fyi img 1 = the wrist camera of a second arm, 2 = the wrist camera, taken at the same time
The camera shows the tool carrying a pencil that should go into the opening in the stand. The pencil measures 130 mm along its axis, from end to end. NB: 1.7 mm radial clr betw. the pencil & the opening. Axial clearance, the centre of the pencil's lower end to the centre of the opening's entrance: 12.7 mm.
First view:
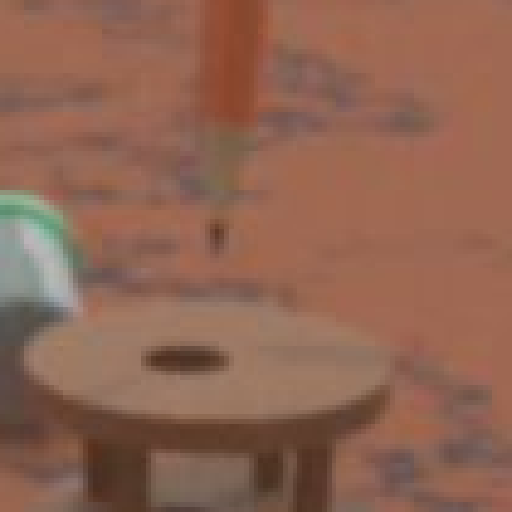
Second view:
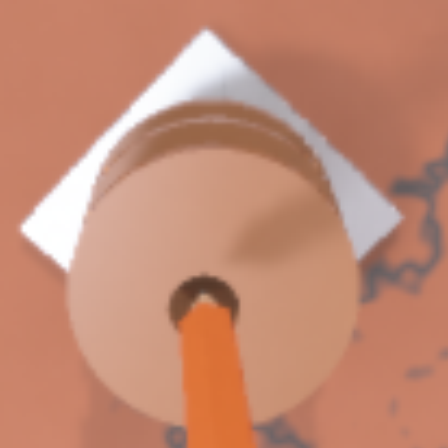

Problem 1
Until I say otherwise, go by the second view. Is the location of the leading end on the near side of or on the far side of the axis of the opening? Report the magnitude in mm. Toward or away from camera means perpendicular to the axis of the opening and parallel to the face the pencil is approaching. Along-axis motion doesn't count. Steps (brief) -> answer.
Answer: The second view: leading end at x=203, y=294, opening at x=204, y=309
The first view: leading end at x=216, y=255, opening at x=185, y=359
Let g be the gap along the axis, d the offset away from the second view's camera, and s the offset to the right in the second view
s ≈ -0.1 mm
In the second view it looks -2.3 mm out along the axis: 0.31 g + 0.95 d = -2.3
In the first view it looks 13.8 mm out along the axis: 0.95 g - 0.27 d - 0.18 s = 13.8
Solving: g = 12.6 mm, d = -6.5 mm
Answer: near side, 6.5 mm
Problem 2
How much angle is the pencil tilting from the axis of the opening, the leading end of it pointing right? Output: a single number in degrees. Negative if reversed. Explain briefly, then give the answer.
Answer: Leading end at x=203, y=294
50 mm back along its center line: x=216, y=401
If it were straight, that would be at x=204, y=412
The difference has a component of 12.6 px right
At about 7.91 px/mm, that's 12.6 / 7.91 = 1.6 mm
Its back end leans asin(1.6 / 50) = 2° that way, so its leading end points left
Answer: -2
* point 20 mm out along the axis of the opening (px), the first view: x=190, y=212
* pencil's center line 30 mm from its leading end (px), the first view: x=233, y=27
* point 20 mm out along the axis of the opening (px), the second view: x=204, y=349
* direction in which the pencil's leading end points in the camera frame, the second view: [-0.04, -0.46, 0.89]
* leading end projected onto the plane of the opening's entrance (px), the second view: x=203, y=271
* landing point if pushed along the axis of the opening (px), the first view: x=213, y=347
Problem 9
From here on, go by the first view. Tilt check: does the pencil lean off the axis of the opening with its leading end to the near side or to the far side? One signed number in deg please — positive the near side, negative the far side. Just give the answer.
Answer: 0
